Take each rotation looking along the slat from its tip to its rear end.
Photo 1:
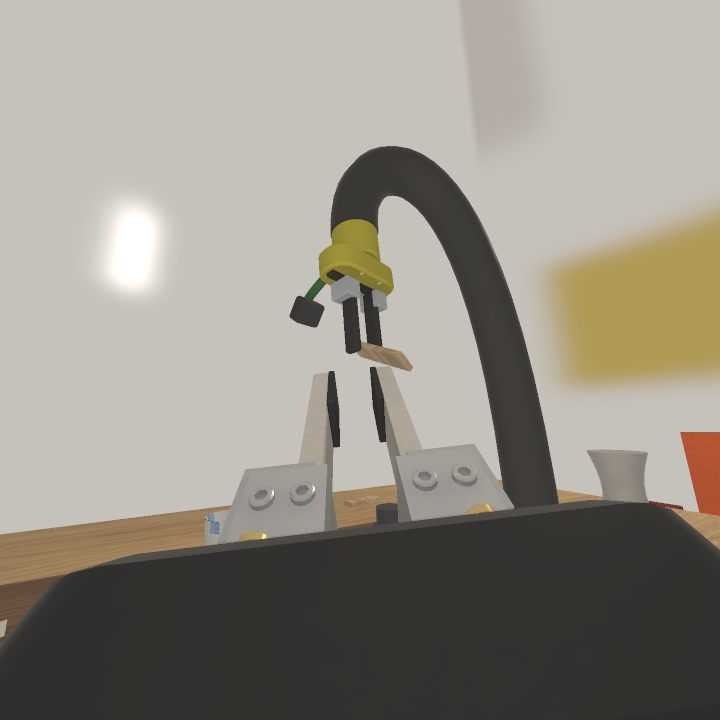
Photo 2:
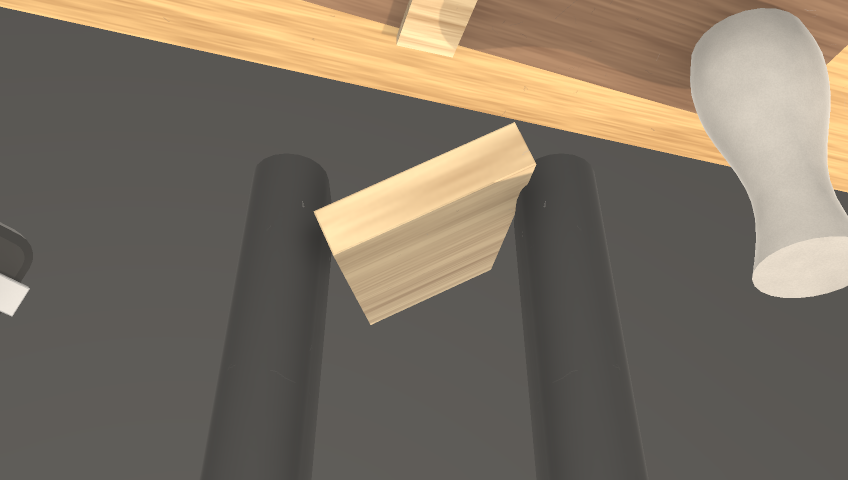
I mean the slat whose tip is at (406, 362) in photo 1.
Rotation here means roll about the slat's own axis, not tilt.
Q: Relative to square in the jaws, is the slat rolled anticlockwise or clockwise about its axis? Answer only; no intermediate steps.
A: Clockwise
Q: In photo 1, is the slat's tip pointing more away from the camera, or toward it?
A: Toward
